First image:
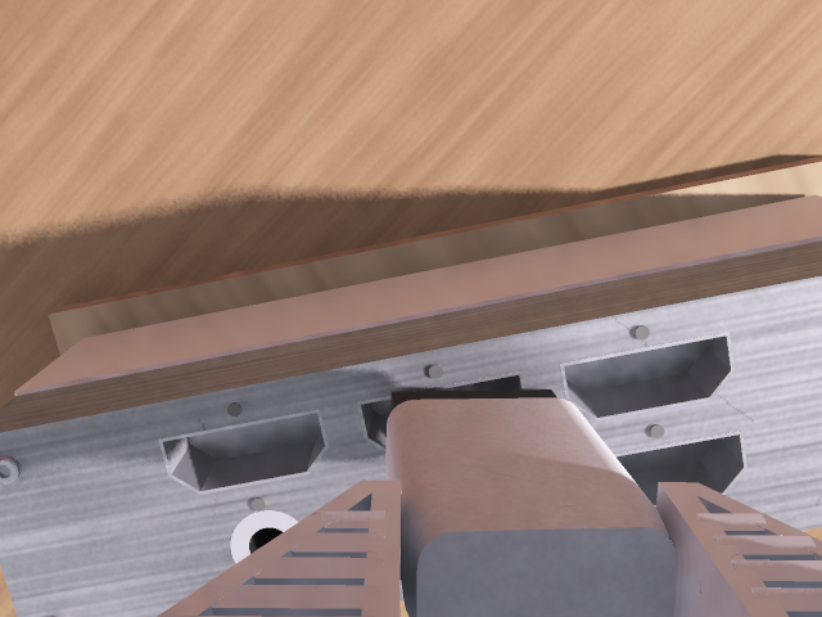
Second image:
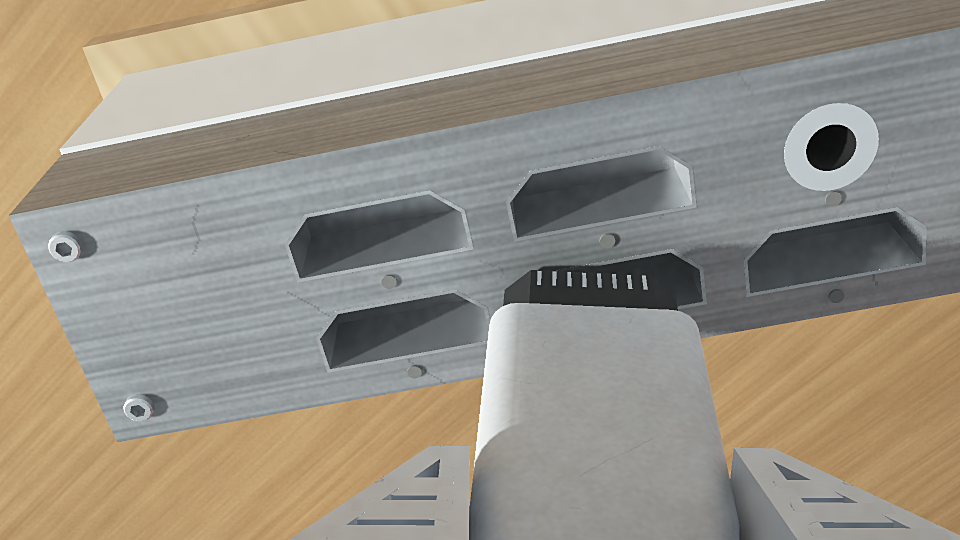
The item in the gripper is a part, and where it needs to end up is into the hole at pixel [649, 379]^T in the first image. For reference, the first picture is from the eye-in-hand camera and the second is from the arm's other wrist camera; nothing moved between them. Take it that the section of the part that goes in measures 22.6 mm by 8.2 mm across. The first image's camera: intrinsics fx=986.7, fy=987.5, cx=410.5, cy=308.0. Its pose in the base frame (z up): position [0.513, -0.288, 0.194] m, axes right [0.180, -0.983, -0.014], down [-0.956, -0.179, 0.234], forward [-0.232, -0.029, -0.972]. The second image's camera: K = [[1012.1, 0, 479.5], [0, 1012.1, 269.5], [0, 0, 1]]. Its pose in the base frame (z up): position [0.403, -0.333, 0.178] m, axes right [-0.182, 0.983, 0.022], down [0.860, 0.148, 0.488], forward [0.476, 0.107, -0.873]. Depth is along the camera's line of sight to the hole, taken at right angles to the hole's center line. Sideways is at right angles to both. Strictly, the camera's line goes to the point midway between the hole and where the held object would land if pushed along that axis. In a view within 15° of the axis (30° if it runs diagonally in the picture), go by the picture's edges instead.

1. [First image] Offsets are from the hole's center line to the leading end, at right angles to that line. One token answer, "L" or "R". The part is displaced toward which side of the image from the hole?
L

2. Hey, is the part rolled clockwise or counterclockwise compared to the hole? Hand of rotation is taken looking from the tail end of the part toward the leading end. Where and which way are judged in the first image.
Clockwise

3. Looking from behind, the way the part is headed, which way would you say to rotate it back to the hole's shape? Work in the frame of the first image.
Counterclockwise.

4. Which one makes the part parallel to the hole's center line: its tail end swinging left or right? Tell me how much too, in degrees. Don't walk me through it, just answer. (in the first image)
5° left

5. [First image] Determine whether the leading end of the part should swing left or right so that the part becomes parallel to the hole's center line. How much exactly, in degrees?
5° right
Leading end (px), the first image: (470, 418)
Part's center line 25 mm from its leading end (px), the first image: (500, 485)
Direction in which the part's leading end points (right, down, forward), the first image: [-0.08, -0.21, 0.98]
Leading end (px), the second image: (589, 297)
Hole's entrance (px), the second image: (402, 329)
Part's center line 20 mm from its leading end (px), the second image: (593, 390)
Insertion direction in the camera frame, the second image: [-0.02, -0.49, 0.87]
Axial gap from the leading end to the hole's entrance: 1 mm
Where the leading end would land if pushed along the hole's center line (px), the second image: (588, 293)
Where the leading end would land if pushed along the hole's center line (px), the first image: (470, 415)
